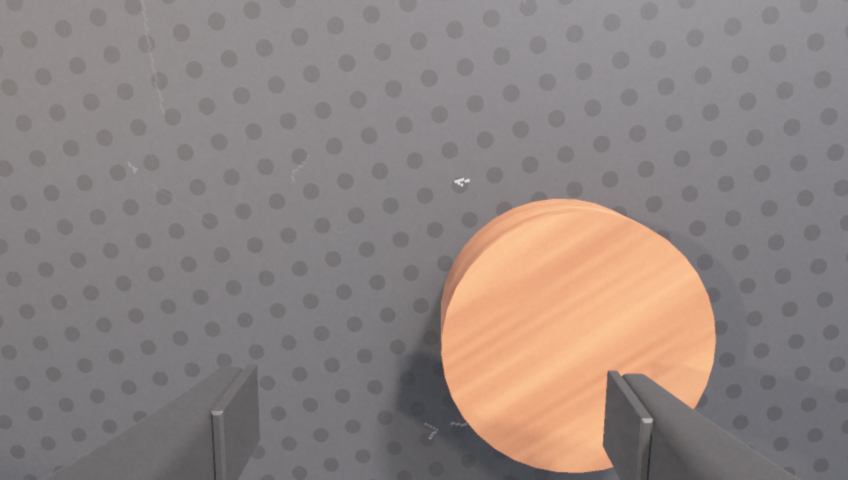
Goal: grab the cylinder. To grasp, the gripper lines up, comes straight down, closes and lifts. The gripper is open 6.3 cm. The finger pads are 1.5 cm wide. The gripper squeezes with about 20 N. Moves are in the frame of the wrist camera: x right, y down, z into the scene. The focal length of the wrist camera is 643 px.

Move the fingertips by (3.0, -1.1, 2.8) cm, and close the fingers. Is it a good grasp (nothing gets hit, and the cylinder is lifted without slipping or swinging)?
Yes.

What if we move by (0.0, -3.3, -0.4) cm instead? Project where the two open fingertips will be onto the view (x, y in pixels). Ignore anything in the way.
(253, 219) and (610, 224)

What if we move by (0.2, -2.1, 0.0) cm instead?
(269, 289) and (614, 294)

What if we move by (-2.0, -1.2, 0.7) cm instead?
(167, 328) and (492, 333)

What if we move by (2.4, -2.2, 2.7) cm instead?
(396, 273) and (678, 277)
